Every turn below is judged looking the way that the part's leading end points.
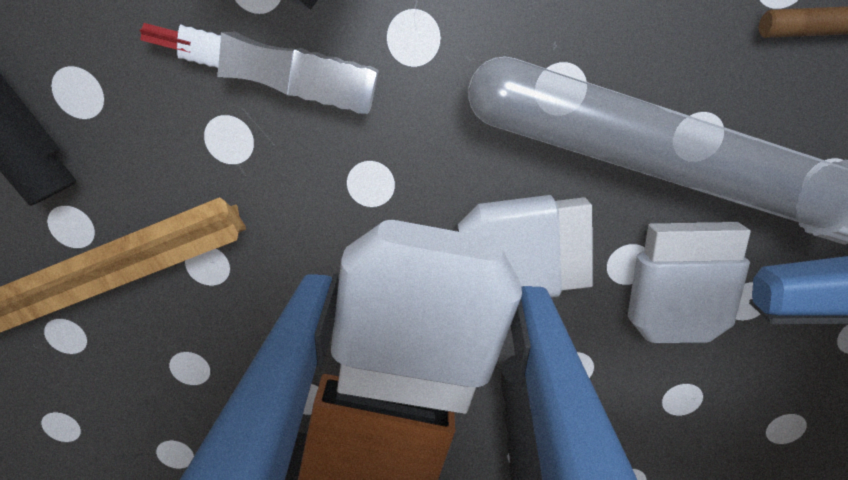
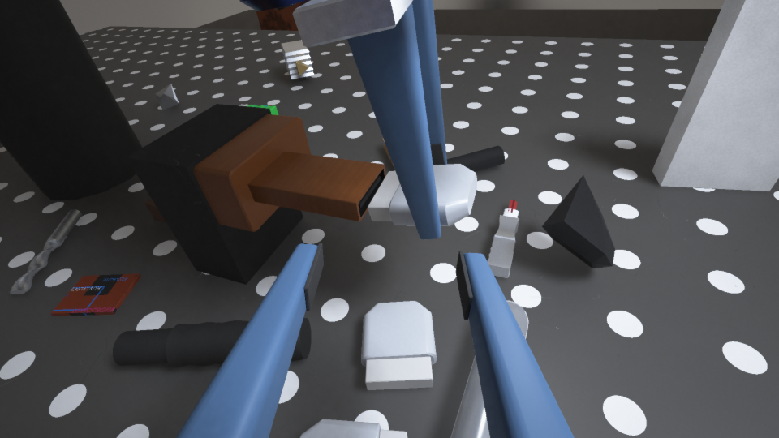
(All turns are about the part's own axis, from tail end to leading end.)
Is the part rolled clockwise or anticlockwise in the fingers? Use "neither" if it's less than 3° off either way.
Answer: neither

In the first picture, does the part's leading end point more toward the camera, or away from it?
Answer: Away

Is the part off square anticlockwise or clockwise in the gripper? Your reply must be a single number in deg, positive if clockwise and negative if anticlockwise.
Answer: +0.8
